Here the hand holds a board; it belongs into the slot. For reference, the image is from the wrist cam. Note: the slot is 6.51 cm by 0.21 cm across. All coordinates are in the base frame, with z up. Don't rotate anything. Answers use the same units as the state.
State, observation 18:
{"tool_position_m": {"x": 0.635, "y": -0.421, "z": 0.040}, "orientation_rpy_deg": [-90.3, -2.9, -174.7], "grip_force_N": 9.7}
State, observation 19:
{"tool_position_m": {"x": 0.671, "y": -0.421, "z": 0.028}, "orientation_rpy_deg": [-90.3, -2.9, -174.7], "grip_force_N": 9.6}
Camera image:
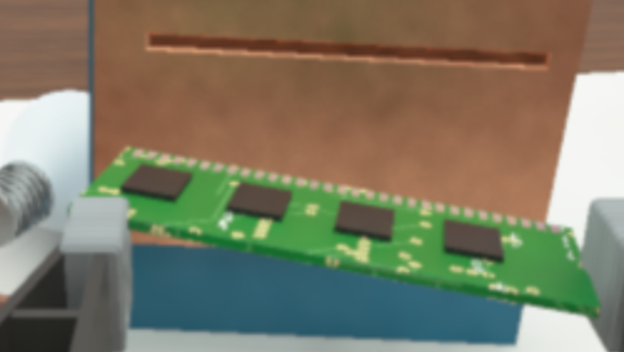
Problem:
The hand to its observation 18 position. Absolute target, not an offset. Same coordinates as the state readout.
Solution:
{"x": 0.635, "y": -0.421, "z": 0.040}
